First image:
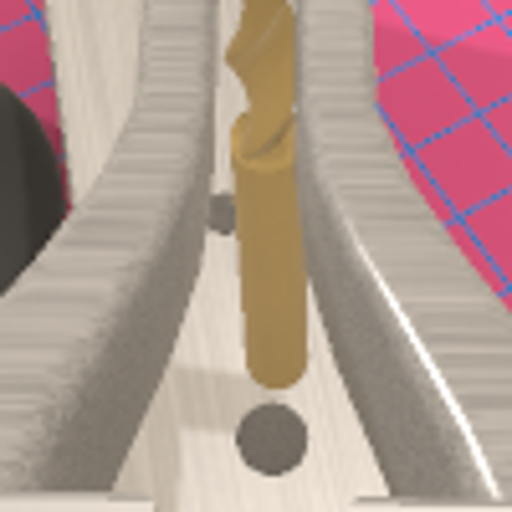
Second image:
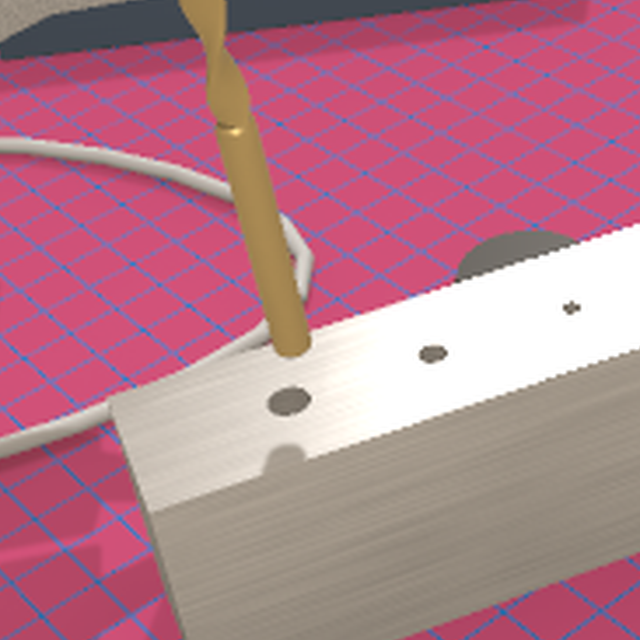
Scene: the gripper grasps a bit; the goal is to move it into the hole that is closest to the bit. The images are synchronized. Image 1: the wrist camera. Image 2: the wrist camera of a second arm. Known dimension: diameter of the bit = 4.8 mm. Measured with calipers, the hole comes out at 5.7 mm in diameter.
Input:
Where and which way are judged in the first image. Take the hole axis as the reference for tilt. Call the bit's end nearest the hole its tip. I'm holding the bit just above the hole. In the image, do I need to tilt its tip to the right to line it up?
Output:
No
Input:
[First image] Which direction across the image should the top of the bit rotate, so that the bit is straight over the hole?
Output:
Right
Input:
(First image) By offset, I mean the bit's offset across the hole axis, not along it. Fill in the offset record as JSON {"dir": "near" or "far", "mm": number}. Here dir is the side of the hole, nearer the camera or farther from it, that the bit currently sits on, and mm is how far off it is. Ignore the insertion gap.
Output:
{"dir": "far", "mm": 2.1}
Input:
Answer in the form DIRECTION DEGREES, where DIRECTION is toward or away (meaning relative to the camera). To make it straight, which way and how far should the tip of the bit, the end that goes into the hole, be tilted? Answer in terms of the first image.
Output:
toward 2
